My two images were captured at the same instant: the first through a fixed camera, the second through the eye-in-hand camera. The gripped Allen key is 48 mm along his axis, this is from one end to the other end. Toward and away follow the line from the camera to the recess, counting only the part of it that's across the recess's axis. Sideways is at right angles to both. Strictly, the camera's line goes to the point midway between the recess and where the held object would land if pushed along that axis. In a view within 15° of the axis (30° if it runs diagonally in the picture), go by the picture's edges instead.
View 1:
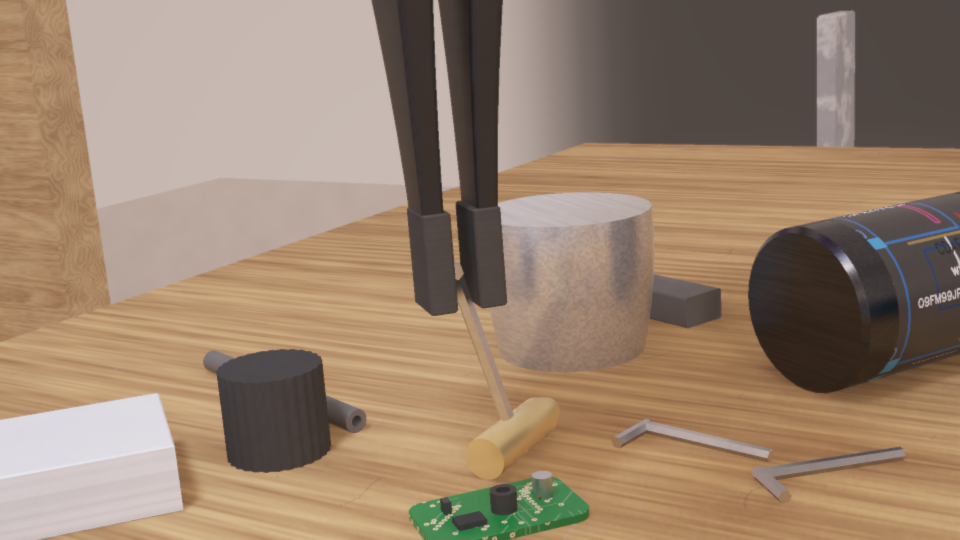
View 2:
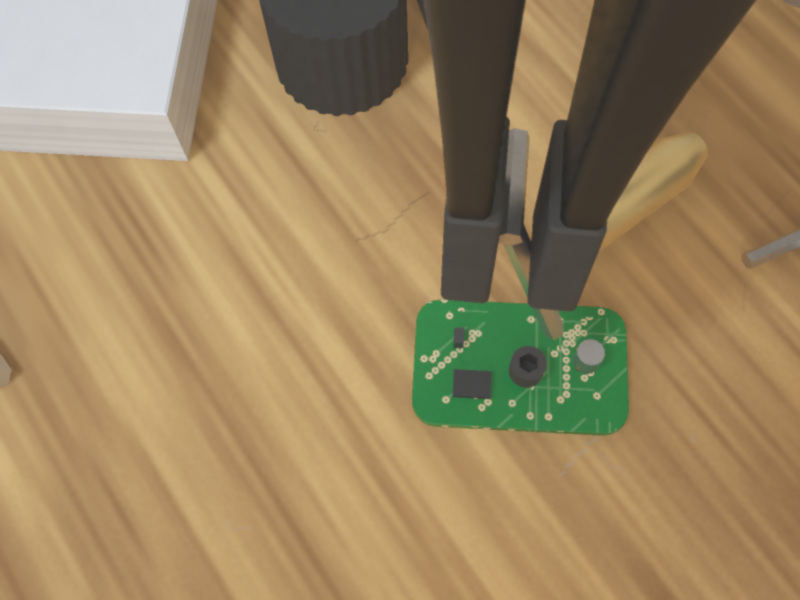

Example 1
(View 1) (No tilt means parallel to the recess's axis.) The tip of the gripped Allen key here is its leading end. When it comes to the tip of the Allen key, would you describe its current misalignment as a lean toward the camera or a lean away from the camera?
Away
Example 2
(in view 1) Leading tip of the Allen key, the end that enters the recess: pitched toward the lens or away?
Away
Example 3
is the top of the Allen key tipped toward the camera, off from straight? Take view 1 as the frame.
yes
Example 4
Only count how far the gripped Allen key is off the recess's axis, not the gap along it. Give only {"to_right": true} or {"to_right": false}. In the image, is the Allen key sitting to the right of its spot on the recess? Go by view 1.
{"to_right": true}
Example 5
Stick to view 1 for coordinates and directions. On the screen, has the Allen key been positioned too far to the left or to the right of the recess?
It has been positioned too far to the right.
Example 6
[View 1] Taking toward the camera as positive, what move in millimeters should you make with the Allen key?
0.8 mm
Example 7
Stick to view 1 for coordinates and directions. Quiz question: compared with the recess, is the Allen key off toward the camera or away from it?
Away from it
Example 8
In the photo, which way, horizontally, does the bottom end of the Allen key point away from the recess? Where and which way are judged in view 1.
Right
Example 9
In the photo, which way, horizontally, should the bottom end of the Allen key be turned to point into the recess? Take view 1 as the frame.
Left
